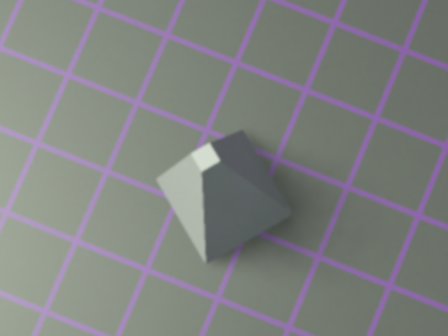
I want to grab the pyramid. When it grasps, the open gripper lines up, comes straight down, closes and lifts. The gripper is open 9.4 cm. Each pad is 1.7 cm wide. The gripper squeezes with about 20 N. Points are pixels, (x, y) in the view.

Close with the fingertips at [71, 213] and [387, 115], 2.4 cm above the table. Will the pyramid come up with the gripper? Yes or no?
Yes
